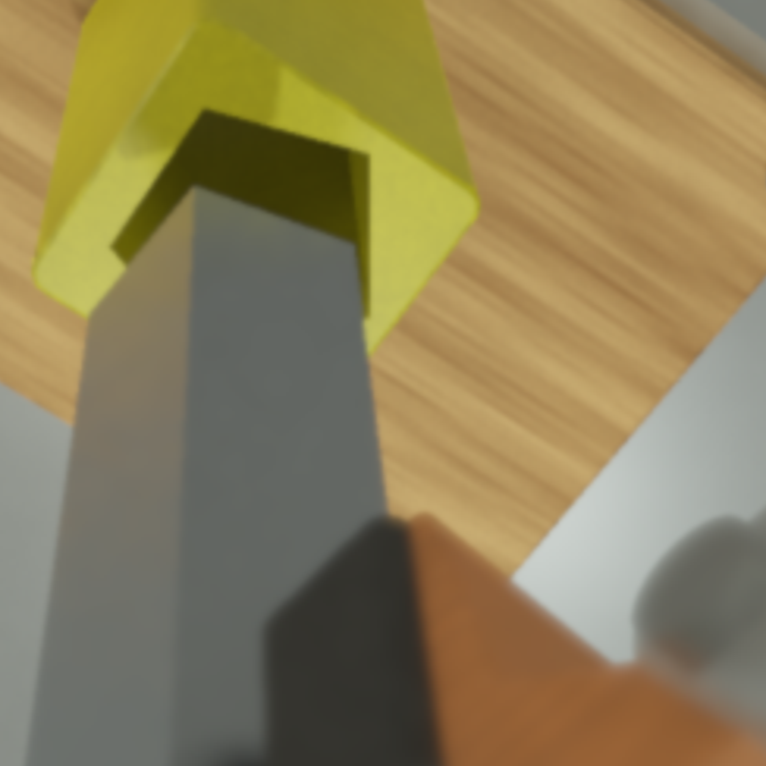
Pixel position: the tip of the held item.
[231, 319]
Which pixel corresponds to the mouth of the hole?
[253, 241]
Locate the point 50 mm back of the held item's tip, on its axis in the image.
[231, 664]
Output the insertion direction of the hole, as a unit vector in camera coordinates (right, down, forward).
[0.05, -0.51, 0.86]
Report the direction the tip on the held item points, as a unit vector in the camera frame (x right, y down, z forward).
[0.05, -0.51, 0.86]
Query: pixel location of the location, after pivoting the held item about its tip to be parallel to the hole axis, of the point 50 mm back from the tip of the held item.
[231, 664]
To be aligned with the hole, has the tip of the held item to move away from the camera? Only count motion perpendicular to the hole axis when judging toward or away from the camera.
yes
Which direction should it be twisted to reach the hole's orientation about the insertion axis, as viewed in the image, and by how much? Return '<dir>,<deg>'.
counterclockwise,5
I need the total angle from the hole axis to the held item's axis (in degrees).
0°
